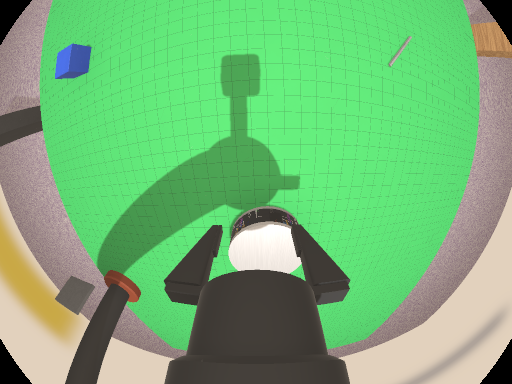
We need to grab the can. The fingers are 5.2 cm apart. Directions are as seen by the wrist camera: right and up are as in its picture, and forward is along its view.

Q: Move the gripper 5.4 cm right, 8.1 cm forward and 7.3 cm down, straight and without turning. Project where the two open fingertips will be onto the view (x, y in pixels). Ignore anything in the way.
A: (278, 271) and (317, 268)

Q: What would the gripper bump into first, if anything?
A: The can
